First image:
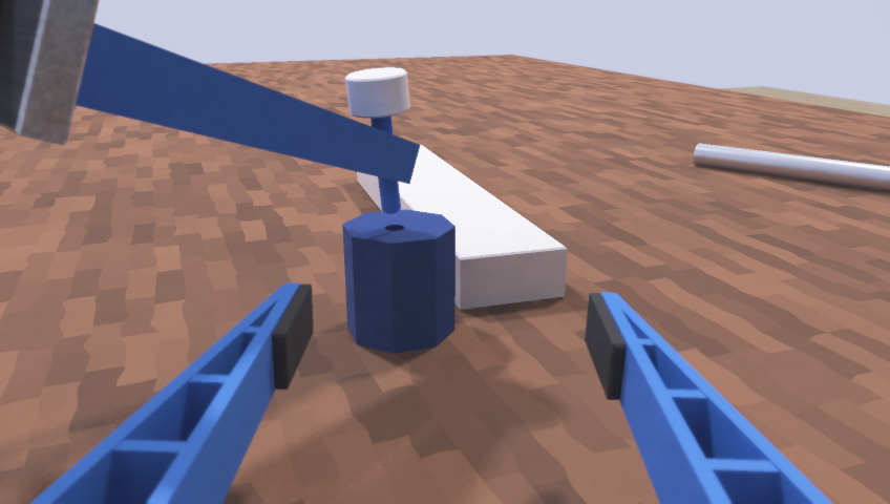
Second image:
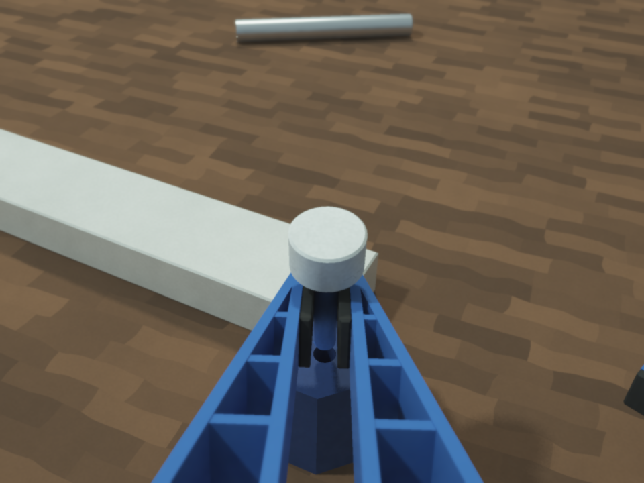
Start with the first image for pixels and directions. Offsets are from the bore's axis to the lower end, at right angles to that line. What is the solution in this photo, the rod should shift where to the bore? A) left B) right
B
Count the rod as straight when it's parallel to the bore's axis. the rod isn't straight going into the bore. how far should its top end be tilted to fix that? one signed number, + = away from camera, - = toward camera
+4°
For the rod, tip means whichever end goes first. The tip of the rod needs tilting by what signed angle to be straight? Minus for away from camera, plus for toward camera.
+4°
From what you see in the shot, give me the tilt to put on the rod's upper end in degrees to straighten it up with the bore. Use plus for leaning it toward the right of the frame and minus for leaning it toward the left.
5°
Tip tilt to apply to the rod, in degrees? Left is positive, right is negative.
+5°
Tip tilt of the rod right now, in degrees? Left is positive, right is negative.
-5°
